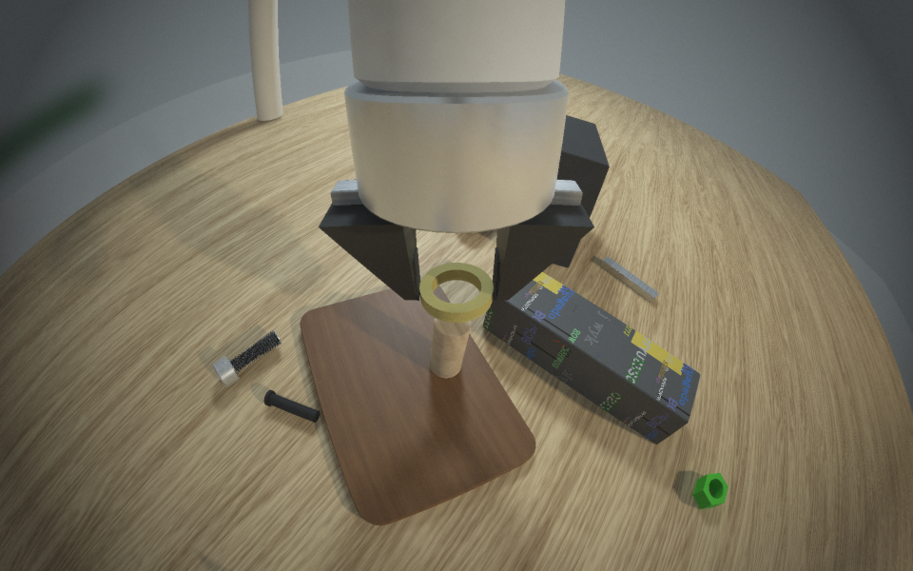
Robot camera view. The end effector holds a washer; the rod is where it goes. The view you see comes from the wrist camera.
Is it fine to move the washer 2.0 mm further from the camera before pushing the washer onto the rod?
No. That move goes the wrong way. Tilt the washer's back end 7° to the right, pivoting on its leading end. Shift the washer 2.0 mm nearer to the camera. Then push it straight on.
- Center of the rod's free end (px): (452,321)
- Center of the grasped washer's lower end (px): (456,296)
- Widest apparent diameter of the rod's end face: 37 px
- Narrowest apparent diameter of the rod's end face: 29 px
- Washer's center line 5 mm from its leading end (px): (456,287)
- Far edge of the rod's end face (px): (455,307)
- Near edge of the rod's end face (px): (450,336)
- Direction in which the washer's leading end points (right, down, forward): [0.00, 0.74, 0.68]
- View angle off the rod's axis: 39°
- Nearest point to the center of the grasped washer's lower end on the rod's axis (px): (456,299)
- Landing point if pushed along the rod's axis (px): (452,318)
